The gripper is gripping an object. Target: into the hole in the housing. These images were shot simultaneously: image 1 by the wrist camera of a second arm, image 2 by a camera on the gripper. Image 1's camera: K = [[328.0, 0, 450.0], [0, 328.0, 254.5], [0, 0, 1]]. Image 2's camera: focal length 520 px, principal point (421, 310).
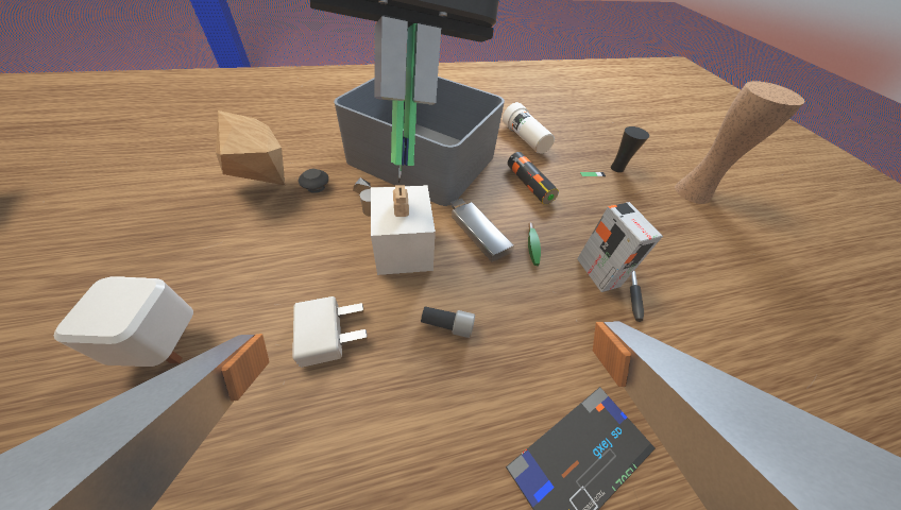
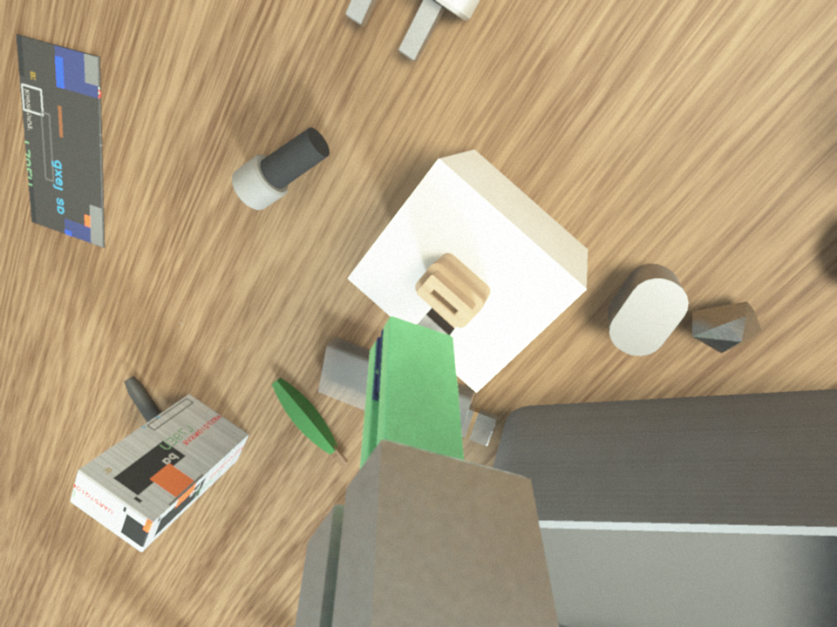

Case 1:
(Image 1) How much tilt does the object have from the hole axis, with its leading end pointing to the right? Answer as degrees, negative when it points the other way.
-10.3

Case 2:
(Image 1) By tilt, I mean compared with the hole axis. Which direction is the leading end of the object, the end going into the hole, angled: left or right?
left

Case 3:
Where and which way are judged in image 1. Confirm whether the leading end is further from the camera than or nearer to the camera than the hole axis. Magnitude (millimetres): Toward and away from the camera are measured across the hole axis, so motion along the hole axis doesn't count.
Further, 2.4 mm

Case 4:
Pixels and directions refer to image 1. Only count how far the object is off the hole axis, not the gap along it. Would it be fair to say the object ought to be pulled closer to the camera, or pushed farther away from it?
pulled

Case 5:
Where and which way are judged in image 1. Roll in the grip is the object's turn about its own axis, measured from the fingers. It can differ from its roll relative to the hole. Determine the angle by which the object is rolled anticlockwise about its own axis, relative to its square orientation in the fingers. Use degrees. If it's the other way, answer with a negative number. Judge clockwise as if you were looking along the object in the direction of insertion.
-8.2
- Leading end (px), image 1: (398, 179)
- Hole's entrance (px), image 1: (400, 191)
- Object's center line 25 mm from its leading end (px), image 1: (403, 149)
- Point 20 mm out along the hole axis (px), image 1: (398, 169)
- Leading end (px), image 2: (442, 318)
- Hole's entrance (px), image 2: (443, 301)
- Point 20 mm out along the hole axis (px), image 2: (421, 329)
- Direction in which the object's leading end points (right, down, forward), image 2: [0.40, -0.44, 0.80]
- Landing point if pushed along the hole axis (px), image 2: (451, 306)
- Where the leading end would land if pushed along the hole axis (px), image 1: (399, 189)

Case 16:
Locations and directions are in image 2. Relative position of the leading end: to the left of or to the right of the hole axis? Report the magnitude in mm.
Right, 2.2 mm
